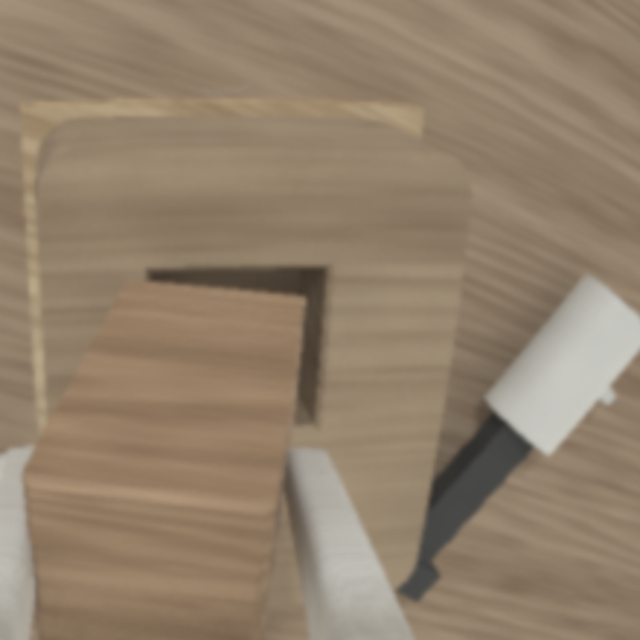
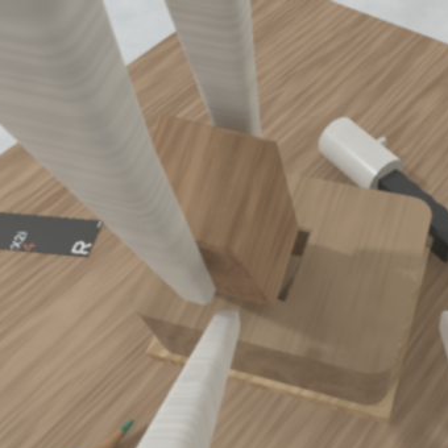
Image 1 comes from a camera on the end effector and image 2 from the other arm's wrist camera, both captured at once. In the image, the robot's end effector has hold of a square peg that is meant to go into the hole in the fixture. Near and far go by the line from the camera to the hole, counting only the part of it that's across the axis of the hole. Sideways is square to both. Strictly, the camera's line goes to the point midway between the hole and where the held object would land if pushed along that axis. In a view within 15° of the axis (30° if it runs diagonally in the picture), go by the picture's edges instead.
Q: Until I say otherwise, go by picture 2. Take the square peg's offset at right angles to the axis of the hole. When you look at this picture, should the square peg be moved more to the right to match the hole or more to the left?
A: right
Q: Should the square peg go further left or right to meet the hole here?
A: right
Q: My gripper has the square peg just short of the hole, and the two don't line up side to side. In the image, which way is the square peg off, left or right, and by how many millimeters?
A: Left, 3.8 mm
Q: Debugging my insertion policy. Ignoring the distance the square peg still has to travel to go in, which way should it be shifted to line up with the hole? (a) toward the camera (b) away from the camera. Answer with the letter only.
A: b
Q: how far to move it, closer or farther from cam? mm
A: farther, 4.4 mm
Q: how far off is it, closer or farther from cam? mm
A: closer, 4.4 mm
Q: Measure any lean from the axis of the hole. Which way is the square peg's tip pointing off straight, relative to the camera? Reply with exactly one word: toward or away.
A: away
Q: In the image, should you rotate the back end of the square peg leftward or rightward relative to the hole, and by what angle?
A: Rightward, 6°
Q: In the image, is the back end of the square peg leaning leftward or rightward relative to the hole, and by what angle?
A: Leftward, 6°
